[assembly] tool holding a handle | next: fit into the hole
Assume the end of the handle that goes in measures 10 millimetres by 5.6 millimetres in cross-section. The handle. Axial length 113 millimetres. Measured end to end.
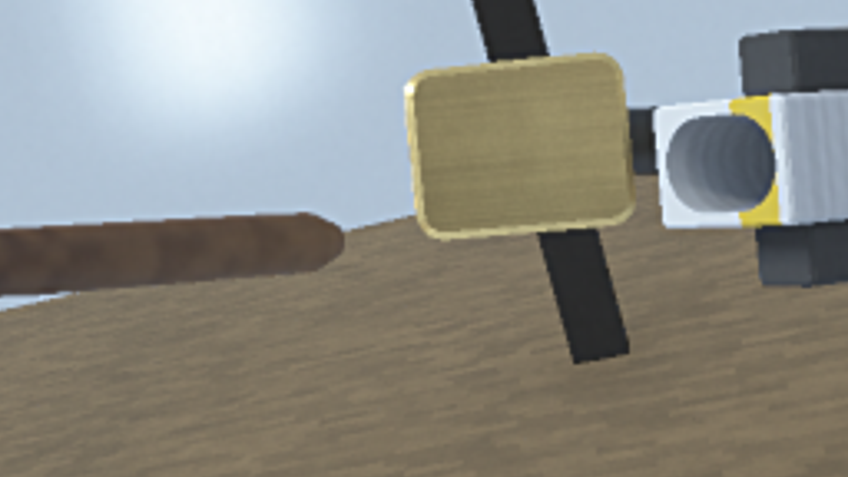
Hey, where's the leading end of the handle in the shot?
(322, 240)
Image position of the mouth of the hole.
(719, 164)
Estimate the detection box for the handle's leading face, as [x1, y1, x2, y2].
[300, 222, 345, 258]
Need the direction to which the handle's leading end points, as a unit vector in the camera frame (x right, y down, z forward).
[0.80, -0.01, 0.60]
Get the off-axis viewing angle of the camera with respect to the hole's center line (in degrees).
41.6 deg
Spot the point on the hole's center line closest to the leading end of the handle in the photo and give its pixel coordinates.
(314, 196)
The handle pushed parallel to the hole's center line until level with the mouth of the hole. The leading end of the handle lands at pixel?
(728, 201)
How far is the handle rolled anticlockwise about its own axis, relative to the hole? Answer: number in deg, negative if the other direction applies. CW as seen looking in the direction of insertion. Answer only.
-1.1
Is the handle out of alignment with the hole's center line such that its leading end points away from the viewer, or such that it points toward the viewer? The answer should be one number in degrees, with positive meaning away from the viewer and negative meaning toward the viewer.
+9.1
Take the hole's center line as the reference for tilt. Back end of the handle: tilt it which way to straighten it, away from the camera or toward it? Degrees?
Away from the camera, 9.1°
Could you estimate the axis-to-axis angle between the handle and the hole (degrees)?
9.2 deg
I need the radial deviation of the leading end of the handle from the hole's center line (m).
0.0043 m
